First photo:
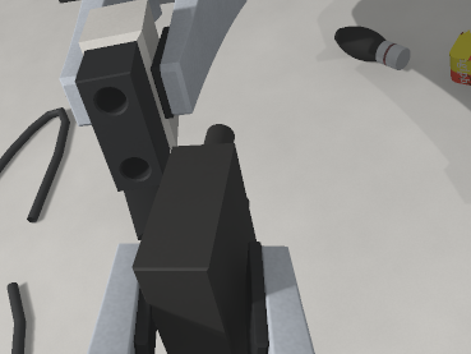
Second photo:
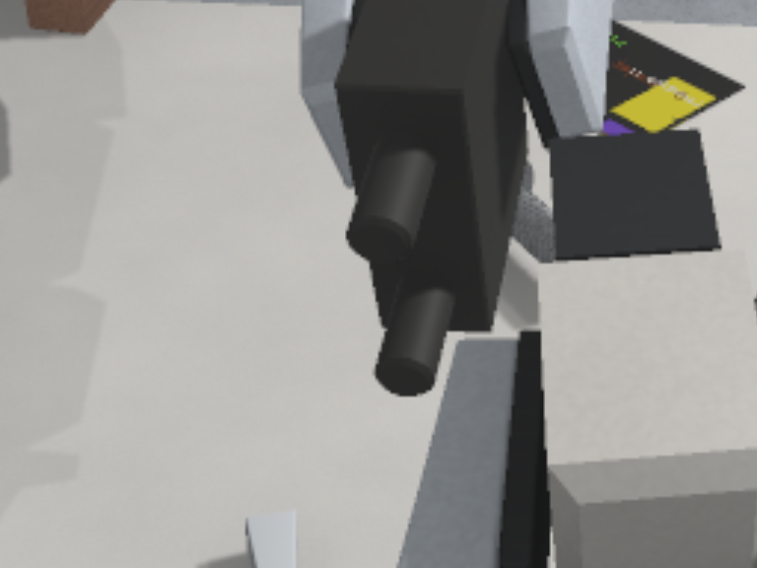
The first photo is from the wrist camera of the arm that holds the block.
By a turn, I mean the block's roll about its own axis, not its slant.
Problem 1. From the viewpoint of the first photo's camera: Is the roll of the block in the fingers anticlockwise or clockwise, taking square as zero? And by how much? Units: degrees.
anticlockwise, 12.6 deg

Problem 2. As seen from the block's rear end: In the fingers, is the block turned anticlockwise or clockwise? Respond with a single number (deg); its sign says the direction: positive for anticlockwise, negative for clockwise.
12.6

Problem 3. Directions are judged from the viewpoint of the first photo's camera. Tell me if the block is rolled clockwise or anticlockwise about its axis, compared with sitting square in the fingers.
anticlockwise

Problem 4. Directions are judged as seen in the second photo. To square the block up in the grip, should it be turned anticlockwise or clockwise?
anticlockwise
